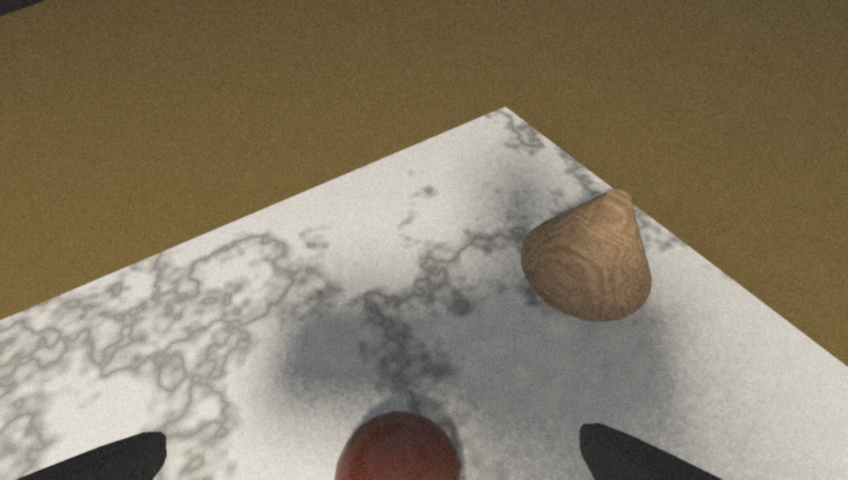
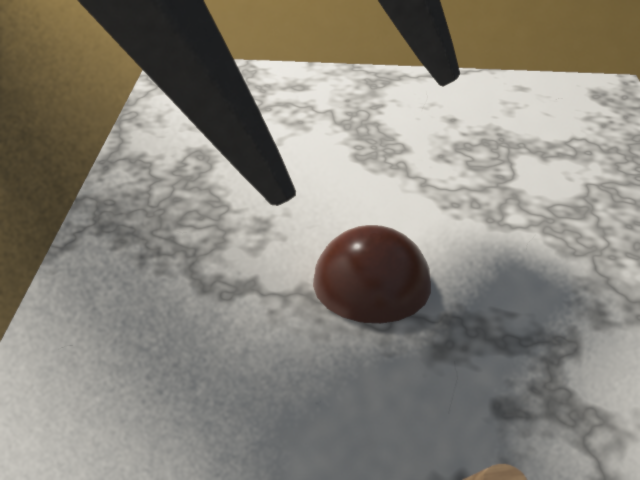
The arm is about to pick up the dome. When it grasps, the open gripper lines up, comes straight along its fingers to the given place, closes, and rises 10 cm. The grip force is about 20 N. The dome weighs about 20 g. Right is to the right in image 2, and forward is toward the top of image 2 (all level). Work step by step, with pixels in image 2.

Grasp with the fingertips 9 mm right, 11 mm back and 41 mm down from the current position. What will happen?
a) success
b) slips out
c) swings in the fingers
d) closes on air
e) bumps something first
Open fingertips: (315, 312) and (460, 181)
Their height above the table: 27 mm
Way in: clear.
Between the pads: nothing. They close 1 mm to the side of it.
Answer: d
